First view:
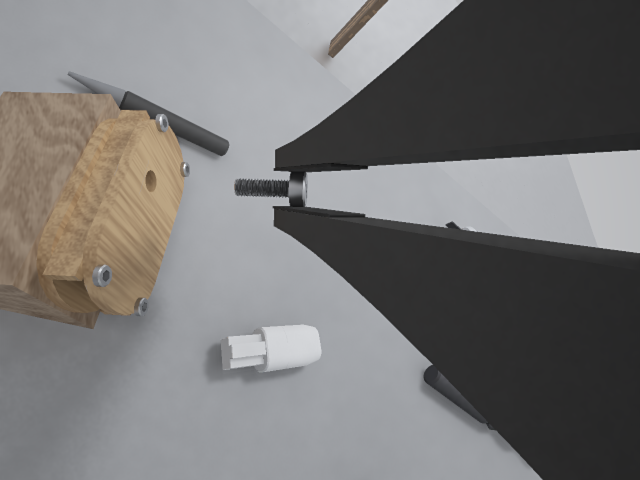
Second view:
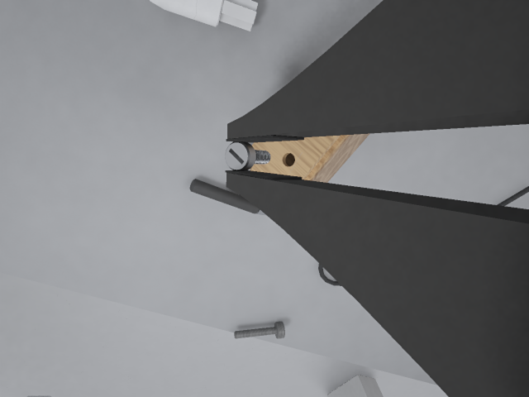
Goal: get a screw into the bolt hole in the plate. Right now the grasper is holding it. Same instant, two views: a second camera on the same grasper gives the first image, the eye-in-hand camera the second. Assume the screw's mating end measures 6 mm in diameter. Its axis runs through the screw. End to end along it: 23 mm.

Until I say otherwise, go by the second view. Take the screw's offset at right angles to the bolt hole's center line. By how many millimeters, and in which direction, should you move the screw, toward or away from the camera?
1.9 mm away from the camera
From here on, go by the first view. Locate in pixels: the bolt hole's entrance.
(151, 181)
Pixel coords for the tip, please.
(236, 187)
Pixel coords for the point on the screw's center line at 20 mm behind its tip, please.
(297, 189)
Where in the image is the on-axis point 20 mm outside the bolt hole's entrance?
(210, 183)
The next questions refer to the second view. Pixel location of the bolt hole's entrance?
(288, 159)
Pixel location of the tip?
(265, 157)
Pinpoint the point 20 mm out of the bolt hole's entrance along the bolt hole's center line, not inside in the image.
(271, 159)
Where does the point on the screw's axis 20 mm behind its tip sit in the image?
(240, 156)
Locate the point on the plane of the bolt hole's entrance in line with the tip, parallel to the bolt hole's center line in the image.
(291, 158)
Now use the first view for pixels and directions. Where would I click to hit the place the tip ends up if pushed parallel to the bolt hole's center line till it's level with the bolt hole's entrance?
(148, 183)
